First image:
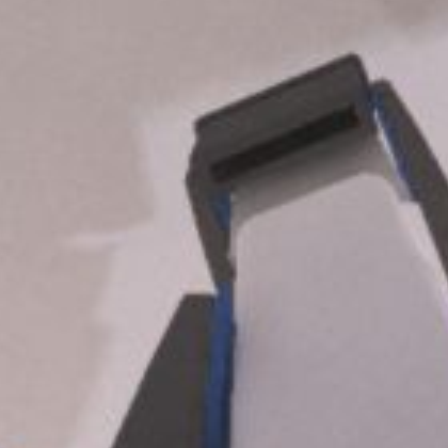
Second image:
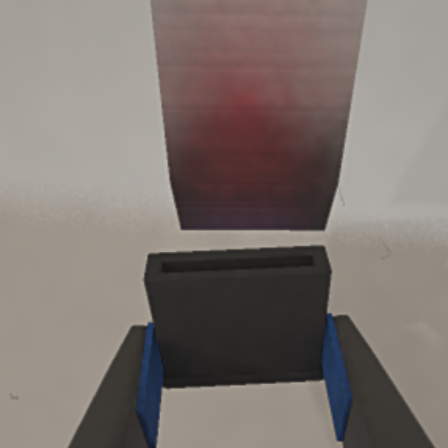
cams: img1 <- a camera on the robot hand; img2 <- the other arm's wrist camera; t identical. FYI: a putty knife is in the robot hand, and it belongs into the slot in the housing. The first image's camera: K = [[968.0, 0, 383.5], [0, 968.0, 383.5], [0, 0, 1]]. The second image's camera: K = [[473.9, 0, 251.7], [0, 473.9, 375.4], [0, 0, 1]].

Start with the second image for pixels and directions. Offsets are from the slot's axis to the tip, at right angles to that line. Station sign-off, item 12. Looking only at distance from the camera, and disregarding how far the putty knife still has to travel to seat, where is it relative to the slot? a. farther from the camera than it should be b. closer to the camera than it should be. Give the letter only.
b
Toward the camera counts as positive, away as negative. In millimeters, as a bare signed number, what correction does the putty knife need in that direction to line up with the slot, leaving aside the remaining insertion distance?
-2
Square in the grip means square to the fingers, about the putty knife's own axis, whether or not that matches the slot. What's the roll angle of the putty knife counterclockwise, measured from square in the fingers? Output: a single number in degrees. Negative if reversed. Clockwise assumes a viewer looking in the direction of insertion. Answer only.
19
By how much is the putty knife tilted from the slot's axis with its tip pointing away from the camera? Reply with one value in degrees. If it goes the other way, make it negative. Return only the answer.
0
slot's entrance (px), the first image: (284, 145)
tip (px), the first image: (305, 160)
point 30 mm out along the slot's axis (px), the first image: (282, 194)
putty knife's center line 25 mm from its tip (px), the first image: (314, 203)
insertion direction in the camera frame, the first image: [-0.08, -0.45, 0.89]
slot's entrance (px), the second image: (237, 262)
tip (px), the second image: (253, 229)
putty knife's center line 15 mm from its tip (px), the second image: (255, 130)
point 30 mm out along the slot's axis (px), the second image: (227, 63)
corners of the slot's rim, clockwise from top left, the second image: (161, 260), (312, 253), (315, 264), (159, 272)
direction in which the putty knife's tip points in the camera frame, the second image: [-0.02, 0.68, 0.73]
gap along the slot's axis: 7 mm
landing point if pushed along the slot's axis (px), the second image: (254, 268)
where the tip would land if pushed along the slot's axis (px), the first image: (304, 150)
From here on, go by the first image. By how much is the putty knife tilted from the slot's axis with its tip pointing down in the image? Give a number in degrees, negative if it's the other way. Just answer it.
0
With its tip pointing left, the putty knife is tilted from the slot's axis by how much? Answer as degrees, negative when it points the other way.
2
